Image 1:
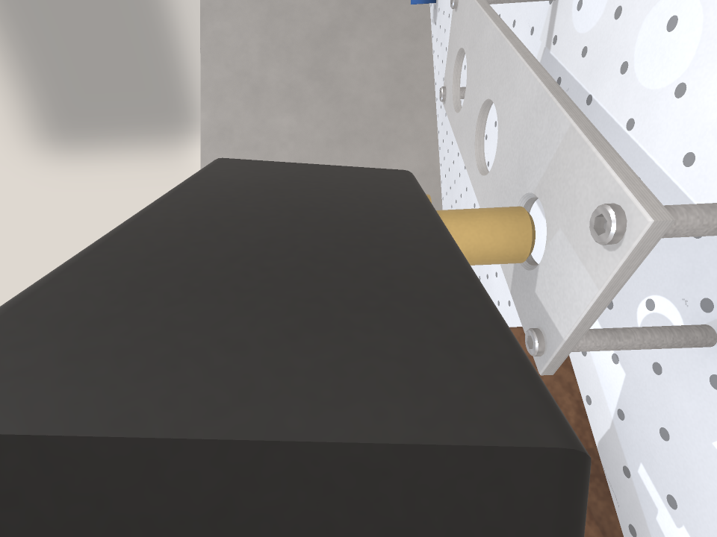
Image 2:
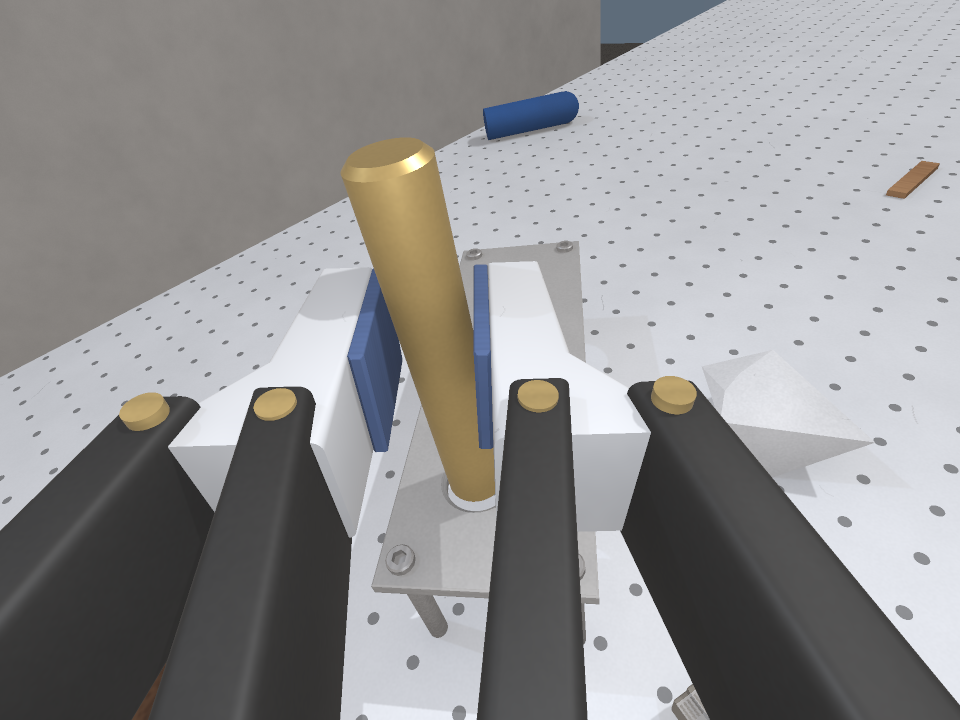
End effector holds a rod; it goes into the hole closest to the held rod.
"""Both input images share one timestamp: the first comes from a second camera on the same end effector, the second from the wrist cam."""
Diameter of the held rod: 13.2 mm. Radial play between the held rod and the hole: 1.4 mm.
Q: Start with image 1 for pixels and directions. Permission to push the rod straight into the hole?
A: Yes. It's lined up and straight, so push it straight in.
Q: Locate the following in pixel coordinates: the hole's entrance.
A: [528, 232]
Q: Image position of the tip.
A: [525, 234]
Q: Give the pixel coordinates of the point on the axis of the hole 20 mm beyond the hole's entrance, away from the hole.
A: [442, 235]
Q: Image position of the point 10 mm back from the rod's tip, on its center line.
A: [481, 236]
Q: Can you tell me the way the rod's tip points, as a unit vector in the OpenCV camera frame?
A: [1.00, -0.05, -0.02]
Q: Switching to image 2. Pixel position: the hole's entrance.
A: [477, 479]
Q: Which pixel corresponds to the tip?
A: [477, 480]
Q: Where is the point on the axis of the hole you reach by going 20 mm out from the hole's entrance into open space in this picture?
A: [462, 425]
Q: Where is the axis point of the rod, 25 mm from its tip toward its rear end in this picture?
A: [457, 410]
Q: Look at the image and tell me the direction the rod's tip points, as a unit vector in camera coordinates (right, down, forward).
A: [0.16, 0.73, 0.66]
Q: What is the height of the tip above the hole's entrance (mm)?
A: 1.1
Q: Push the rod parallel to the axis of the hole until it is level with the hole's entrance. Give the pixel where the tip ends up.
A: [478, 482]
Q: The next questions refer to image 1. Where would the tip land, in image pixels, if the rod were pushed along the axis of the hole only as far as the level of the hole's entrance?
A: [529, 234]
